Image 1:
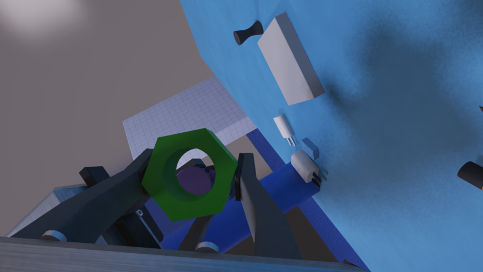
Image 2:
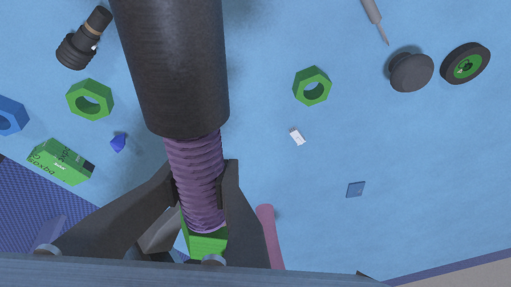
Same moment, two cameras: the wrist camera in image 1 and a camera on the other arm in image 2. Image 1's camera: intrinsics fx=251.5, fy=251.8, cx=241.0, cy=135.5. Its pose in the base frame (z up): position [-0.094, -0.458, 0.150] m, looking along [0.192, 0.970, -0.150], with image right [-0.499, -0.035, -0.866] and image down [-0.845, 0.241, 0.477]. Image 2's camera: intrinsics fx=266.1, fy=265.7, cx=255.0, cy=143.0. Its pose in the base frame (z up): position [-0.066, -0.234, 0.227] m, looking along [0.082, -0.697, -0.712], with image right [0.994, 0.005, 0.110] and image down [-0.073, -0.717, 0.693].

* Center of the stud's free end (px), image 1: (191, 187)
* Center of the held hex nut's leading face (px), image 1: (198, 171)
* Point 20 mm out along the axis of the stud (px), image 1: (177, 189)
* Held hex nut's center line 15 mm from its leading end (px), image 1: (190, 174)
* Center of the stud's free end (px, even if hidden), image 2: (207, 215)
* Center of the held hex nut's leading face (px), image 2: (217, 210)
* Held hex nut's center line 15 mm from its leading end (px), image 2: (217, 230)
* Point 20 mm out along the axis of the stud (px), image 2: (212, 241)
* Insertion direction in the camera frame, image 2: [-0.01, -0.81, -0.59]
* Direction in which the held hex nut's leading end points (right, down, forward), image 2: [0.09, -0.82, -0.56]
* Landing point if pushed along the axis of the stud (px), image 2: (216, 200)
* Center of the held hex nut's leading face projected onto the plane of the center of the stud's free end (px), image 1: (202, 171)
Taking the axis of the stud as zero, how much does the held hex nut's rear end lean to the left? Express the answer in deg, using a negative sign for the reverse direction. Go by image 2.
6
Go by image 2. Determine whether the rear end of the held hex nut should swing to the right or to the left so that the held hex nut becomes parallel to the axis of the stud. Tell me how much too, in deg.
Right, 6 degrees
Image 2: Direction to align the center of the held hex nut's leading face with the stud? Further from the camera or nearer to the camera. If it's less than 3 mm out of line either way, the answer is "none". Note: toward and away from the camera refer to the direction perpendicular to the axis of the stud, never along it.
Nearer
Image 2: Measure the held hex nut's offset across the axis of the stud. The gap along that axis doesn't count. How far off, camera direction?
7.2 mm too far from the camera.
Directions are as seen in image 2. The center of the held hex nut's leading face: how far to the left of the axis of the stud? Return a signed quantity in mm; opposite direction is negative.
-5.0
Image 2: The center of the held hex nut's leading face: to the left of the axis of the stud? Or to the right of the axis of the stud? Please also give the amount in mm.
Right, 5.0 mm
